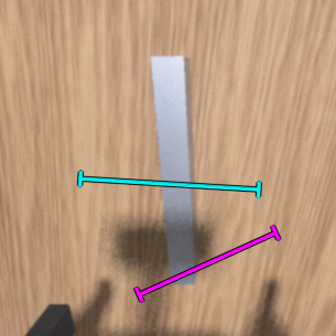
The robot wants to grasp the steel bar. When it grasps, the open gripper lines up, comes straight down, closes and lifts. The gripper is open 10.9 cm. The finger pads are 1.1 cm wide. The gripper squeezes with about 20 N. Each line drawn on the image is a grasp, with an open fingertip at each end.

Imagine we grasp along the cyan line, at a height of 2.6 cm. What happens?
It's held firmly, and lifts cleanly.
